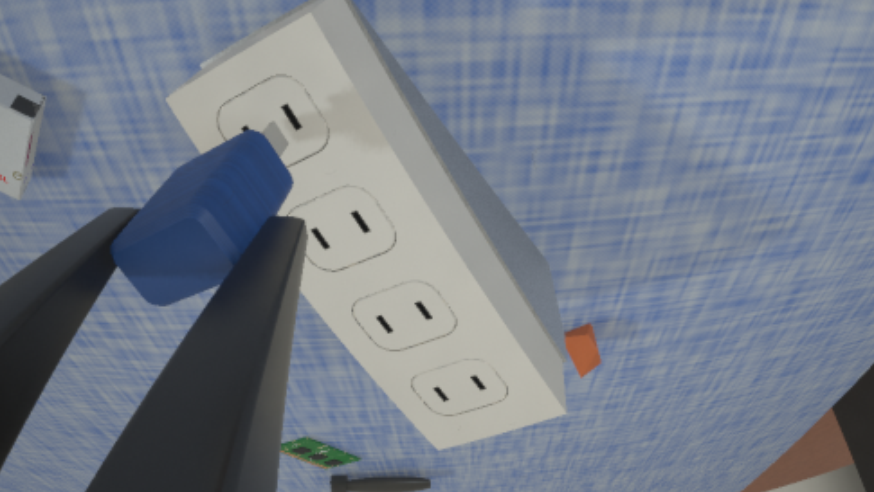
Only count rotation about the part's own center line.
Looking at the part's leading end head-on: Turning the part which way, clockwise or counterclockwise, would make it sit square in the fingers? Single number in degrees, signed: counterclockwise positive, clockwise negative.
26
